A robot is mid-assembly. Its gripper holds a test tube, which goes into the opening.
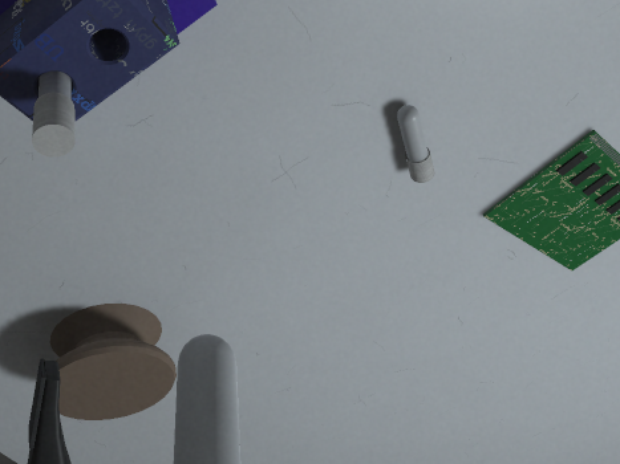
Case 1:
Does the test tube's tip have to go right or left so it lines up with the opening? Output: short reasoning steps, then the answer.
Tip at [207, 339], opening at [108, 46]
Gap along the axis ≈ 88.5 mm
Pushed straight in, it lands at [145, 42]
Its miss has a component of 37.6 px right
Scale that way ≈ 3.85 px/mm
Offset = 37.6 / 3.85 = 9.8 mm
Final answer: Left
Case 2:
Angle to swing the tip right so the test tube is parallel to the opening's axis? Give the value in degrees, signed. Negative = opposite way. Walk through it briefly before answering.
Tip at [207, 339]
10 mm back along its center line: [207, 405]
If it were straight, that would be at [220, 404]
The difference has a component of 13.6 px left
At about 7.43 px/mm, that's 13.6 / 7.43 = 1.8 mm
Its tail end leans asin(1.8 / 10) = 10° that way, so its tip points right
Final answer: -10
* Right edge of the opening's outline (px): [126, 44]
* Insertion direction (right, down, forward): [-0.18, -0.63, 0.75]
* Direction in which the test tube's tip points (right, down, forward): [0.00, -0.64, 0.77]
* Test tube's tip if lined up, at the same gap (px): [141, 351]
